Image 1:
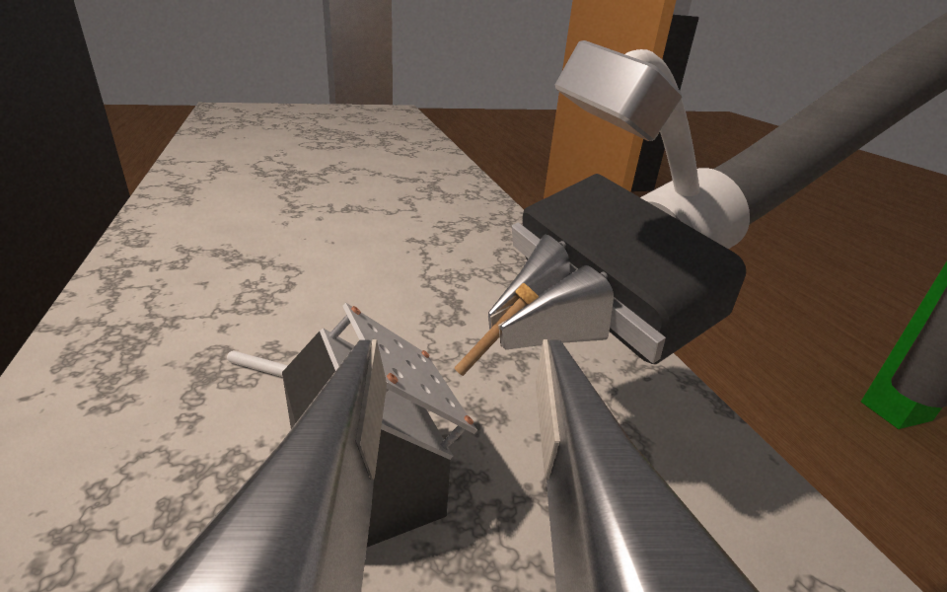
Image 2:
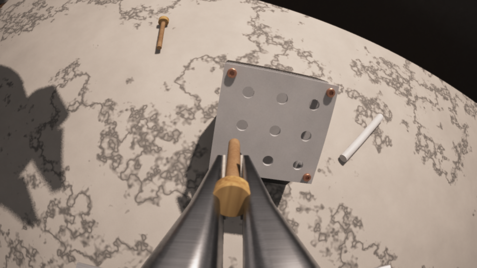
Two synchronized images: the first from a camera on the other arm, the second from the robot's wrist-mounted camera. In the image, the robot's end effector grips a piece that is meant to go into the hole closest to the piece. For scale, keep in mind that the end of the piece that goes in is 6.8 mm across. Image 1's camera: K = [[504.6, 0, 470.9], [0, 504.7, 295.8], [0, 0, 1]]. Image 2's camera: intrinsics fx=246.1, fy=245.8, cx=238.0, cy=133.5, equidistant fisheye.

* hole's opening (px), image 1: (425, 388)
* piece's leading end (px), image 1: (458, 371)
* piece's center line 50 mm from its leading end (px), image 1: (520, 305)
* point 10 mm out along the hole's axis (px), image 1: (437, 375)
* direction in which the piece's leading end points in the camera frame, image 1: [-0.68, 0.73, 0.07]
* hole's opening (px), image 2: (242, 125)
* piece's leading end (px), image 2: (234, 143)
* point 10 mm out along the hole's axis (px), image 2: (242, 130)
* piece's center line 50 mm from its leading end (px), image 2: (232, 187)
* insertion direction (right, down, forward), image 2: [0.00, -0.32, 0.95]
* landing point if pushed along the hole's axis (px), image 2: (234, 133)
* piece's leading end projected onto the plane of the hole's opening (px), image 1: (435, 396)
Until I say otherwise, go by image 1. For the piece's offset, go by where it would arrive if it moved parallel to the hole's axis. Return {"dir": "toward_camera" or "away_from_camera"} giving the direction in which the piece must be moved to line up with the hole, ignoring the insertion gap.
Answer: {"dir": "toward_camera"}
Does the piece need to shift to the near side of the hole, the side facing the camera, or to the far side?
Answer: near
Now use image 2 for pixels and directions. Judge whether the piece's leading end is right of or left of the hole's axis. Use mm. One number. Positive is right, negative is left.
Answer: -4.9
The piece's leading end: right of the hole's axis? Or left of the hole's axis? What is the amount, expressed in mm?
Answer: left, 4.9 mm
